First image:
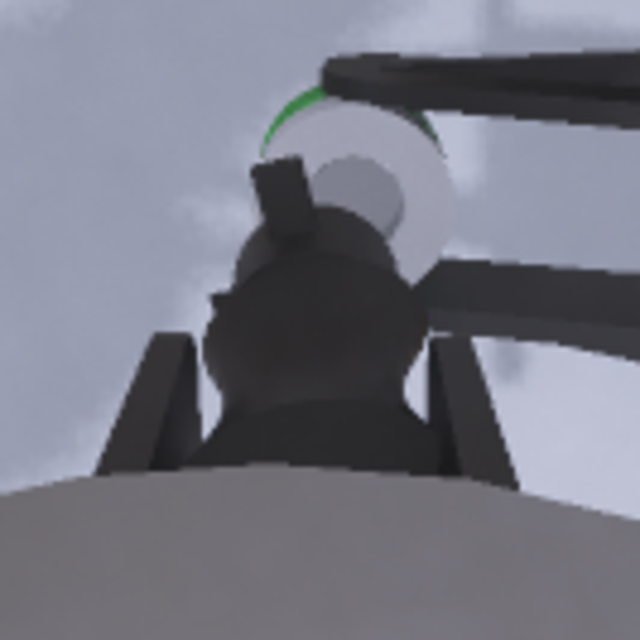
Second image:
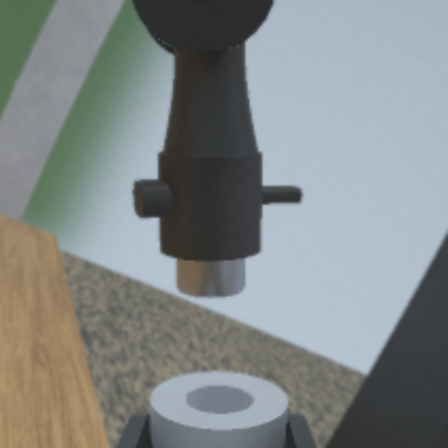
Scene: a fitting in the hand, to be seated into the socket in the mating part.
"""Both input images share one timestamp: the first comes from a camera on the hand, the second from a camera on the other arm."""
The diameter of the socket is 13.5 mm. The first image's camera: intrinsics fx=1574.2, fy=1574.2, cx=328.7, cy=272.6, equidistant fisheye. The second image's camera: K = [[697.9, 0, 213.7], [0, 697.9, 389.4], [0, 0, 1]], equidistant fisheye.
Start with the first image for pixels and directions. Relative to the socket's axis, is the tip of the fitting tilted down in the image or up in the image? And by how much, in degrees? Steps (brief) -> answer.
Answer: Tip at [316, 263]
50 mm back along its center line: [312, 426]
If it were straight, that would be at [311, 413]
The difference has a component of 13.1 px down in the image
At about 10.18 px/mm, that's 13.1 / 10.18 = 1.3 mm
Its tail end leans asin(1.3 / 50) = 1° that way, so its tip points up in the image
=> up, 1°

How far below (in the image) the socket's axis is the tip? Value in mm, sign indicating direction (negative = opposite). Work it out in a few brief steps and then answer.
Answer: Tip at [316, 263], socket at [353, 206]
Gap along the axis ≈ 21.1 mm
Pushed straight in, it lands at [318, 220]
Its miss has a component of 14.2 px down in the image
Scale that way ≈ 7.23 px/mm
Offset = 14.2 / 7.23 = 2.0 mm
=> 2.0

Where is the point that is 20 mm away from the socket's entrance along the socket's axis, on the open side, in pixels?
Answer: [355, 245]

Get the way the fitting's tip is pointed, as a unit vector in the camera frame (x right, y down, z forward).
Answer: [0.00, -0.30, 0.95]

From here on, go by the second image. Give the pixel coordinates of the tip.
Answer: [210, 288]

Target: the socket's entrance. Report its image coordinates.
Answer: [219, 398]

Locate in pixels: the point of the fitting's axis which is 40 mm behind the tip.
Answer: [209, 80]

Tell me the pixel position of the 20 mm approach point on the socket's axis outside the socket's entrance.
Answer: [221, 301]

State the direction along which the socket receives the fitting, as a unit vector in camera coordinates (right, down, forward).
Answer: [-0.02, 0.91, 0.41]

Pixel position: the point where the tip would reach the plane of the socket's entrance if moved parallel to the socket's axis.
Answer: [208, 388]
